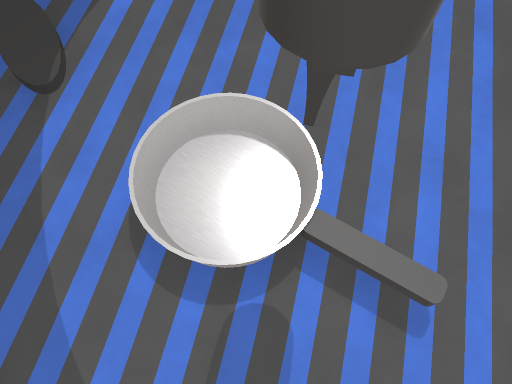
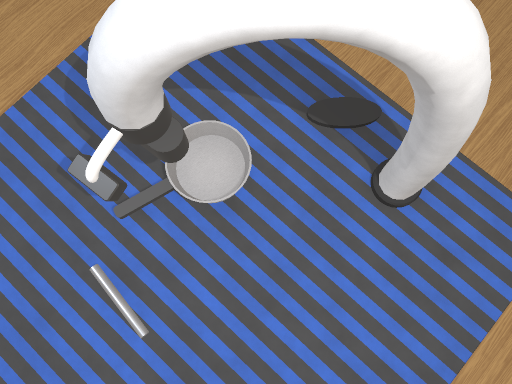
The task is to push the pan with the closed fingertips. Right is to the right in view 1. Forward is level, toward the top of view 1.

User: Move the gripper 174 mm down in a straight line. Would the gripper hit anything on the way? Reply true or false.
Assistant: true
